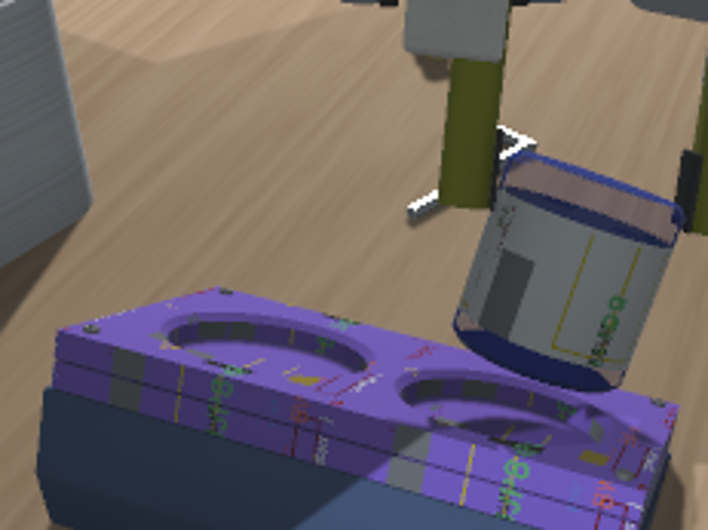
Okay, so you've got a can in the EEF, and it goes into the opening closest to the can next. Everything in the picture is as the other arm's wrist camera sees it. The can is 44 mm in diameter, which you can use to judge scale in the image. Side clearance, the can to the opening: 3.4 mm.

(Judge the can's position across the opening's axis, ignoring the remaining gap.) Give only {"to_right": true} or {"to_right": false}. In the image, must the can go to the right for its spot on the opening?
{"to_right": false}

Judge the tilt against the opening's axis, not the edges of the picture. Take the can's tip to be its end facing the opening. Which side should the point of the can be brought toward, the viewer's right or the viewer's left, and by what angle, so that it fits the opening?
The viewer's right, 8°

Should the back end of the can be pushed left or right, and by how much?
Left, 8°

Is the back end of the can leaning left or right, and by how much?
Right, 8°
